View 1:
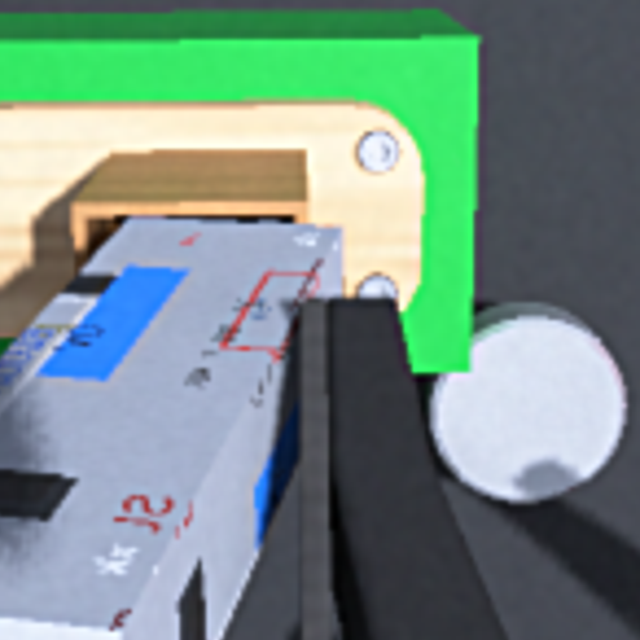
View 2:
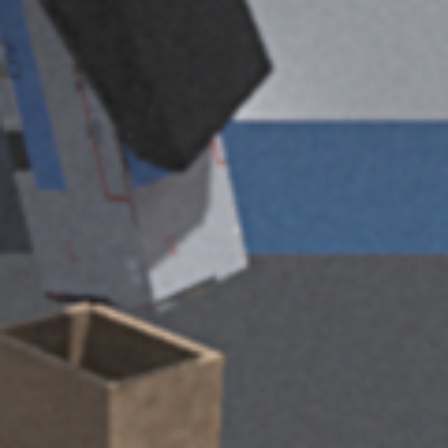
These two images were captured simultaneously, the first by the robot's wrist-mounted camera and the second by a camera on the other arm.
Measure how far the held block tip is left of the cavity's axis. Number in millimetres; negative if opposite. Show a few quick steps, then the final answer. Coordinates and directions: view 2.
Tip at [145, 289], cavity at [100, 342]
Gap along the axis ≈ 7.7 mm
Pushed straight in, it lands at [143, 351]
Its miss has a component of 42.9 px right
Scale that way ≈ 8.44 px/mm
Offset = 42.9 / 8.44 = 5.1 mm
Answer: -5.1

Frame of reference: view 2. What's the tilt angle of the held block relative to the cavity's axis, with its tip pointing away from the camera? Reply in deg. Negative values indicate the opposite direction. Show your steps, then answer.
If it were straight, the held block would be seen about 72° from end-on
It's seen about 76° from end-on
Its back end leans 76 - 72 = 4° away from the camera, so its tip points toward the camera
Answer: -4

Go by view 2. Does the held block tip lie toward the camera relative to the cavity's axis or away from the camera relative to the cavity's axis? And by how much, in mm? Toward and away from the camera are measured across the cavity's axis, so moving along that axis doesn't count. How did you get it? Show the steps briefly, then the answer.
View 2: tip at [145, 289], cavity at [100, 342]
View 1: tip at [241, 284], cavity at [193, 287]
Let g be the gap along the axis, d the offset away from view 2's camera, and s the offset to the right in view 2
s ≈ 5.1 mm
In view 2 it looks 6.3 mm out along the axis: 0.94 g + 0.35 d = 6.3
In view 1 it looks 4.5 mm across the axis (right is positive): -0.9 d + 0.44 s = 4.5
Solving: g = 7.6 mm, d = -2.5 mm
Answer: Toward, 2.5 mm

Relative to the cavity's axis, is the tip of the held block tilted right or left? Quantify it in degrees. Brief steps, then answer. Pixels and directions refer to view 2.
Tip at [145, 289]
10 mm back along its center line: [126, 207]
If it were straight, that would be at [148, 206]
The difference has a component of 22.2 px left
At about 8.76 px/mm, that's 22.2 / 8.76 = 2.5 mm
Its back end leans asin(2.5 / 10) = 14° that way, so its tip points right
Answer: Right, 14°
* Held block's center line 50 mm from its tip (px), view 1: [61, 559]
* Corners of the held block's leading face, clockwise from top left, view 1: [147, 220], [335, 231], [335, 348], [154, 334]
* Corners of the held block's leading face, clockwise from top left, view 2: [58, 302], [133, 269], [237, 276], [159, 311]
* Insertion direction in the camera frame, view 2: [-0.01, 0.94, 0.34]
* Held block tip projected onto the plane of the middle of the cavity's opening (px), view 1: [244, 266]

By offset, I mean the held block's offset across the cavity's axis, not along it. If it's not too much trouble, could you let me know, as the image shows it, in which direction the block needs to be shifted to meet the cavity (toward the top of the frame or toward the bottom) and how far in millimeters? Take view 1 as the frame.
Toward the bottom of the frame, 2.1 mm

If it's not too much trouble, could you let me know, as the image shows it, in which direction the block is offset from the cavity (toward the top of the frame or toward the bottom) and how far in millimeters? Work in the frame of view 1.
Toward the top of the frame, 2.1 mm

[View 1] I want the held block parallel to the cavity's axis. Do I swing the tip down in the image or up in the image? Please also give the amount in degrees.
Down, 8°

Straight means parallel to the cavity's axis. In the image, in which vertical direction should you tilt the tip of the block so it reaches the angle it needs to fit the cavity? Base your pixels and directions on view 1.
Down
